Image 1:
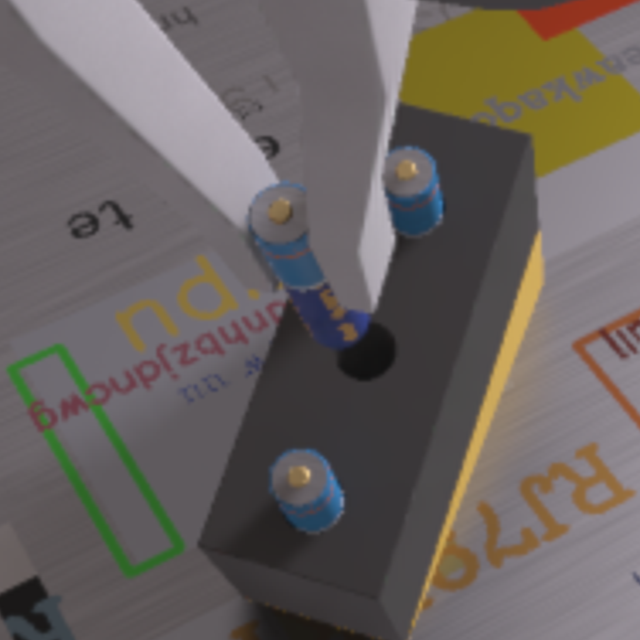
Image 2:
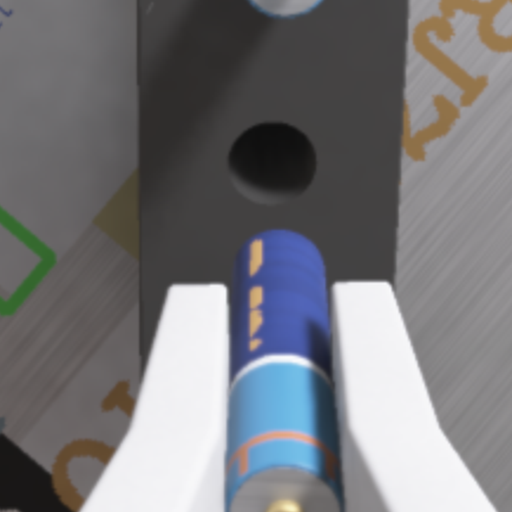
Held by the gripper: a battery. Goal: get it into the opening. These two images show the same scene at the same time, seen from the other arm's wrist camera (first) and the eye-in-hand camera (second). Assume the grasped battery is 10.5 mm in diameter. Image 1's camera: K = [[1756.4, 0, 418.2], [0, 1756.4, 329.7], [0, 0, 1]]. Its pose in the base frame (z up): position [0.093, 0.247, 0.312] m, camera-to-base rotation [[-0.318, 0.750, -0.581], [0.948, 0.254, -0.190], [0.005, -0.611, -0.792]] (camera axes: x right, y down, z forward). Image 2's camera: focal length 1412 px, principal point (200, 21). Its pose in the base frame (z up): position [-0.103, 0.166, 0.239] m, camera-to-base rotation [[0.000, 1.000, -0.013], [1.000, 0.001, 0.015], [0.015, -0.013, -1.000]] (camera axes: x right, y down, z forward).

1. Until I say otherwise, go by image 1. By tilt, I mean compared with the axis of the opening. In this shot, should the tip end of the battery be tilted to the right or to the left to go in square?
It should be tilted to the left.
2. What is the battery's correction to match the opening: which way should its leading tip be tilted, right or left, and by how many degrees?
Left, 3 degrees
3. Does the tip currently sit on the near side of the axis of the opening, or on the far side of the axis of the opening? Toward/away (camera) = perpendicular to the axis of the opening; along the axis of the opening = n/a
near side
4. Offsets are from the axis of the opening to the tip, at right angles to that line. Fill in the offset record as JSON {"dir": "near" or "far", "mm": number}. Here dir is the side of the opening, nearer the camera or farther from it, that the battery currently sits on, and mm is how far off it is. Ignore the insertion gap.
{"dir": "near", "mm": 2.2}
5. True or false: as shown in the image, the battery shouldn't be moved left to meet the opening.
True
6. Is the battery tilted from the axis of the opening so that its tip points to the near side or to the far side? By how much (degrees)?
1° to the near side
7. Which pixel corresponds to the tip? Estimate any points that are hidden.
(338, 320)
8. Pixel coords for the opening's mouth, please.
(365, 350)
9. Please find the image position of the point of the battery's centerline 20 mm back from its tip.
(314, 275)
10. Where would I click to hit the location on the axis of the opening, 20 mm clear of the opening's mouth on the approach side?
(351, 311)
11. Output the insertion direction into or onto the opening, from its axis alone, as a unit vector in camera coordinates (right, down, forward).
[0.09, 0.35, 0.93]
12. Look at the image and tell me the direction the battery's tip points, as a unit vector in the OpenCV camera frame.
[0.15, 0.35, 0.92]
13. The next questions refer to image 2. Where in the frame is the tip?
(278, 269)
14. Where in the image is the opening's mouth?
(272, 163)
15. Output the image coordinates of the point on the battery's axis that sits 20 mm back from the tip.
(280, 363)
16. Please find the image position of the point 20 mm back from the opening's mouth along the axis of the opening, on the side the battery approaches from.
(282, 231)
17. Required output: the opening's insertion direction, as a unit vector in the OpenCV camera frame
[-0.01, -0.30, 0.95]
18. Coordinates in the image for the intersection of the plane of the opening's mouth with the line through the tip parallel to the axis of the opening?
(266, 186)
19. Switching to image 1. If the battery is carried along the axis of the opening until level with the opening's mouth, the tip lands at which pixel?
(356, 366)
